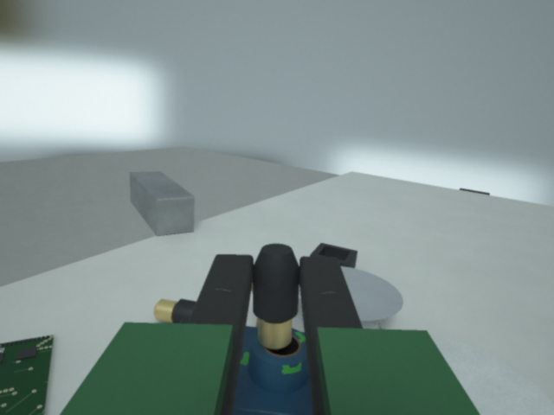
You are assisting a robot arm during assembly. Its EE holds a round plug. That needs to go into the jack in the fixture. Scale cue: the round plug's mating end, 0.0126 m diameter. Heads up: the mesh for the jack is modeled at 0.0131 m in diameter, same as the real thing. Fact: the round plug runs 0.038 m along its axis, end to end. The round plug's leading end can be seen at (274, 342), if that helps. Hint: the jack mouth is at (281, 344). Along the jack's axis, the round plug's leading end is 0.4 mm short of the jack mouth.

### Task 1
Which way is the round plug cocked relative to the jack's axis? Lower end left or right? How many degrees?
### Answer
right, 3°
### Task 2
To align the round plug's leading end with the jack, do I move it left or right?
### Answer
right
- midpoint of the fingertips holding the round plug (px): (276, 266)
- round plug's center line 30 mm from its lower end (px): (276, 269)
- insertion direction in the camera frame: [-0.08, 0.96, 0.28]
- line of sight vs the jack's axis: 54°
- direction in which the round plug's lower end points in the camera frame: [-0.02, 0.96, 0.28]
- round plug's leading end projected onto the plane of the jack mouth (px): (274, 343)
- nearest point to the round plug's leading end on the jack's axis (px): (281, 343)
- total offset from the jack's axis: 3 mm
